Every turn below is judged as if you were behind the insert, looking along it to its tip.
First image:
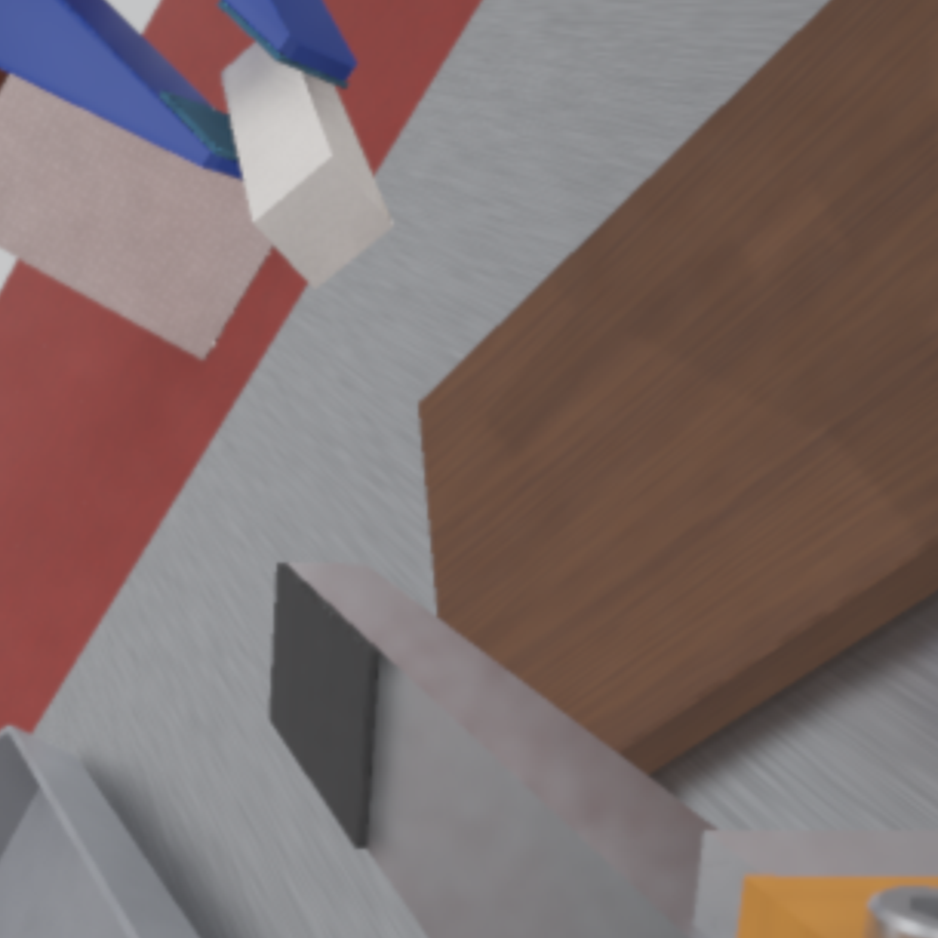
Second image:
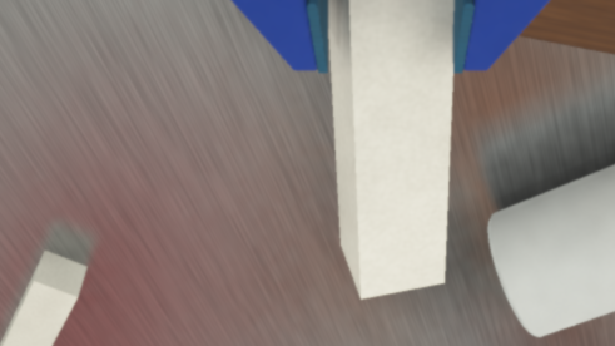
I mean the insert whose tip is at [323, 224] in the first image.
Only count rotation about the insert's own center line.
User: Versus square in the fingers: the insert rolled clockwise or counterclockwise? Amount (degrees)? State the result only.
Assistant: Counterclockwise, 16°
